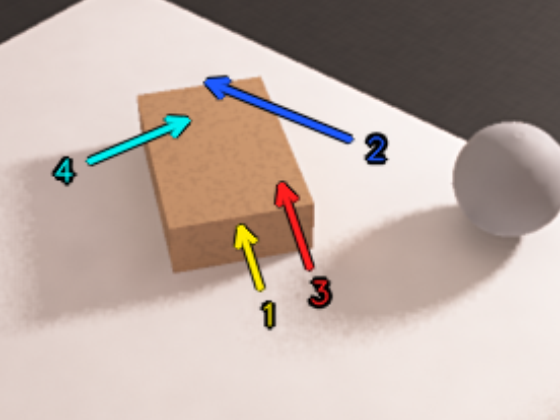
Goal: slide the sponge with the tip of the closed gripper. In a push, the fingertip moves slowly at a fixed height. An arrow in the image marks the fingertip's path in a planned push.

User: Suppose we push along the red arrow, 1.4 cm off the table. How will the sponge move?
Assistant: It slides, and turns counterclockwise by about 15° (seen from above).
